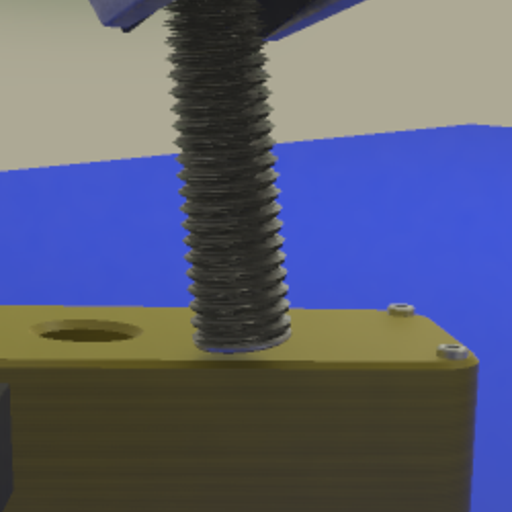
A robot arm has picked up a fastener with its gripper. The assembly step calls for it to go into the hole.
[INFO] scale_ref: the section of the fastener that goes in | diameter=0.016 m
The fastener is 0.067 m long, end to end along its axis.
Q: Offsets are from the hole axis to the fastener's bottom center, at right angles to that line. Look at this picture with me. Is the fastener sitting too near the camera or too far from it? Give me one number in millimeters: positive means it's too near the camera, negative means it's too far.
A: +21 mm
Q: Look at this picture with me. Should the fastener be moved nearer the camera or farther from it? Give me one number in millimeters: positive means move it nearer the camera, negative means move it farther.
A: -21 mm
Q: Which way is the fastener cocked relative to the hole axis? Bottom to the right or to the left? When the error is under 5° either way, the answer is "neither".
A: right
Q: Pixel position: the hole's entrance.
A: (86, 330)
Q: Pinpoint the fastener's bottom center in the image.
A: (242, 340)
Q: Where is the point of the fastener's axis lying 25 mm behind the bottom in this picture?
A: (228, 183)
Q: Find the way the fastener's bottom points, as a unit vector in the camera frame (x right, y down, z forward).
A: [0.08, 0.98, 0.18]
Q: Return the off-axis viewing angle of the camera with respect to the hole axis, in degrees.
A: 79°
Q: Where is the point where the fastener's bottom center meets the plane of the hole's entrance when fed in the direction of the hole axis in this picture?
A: (241, 361)
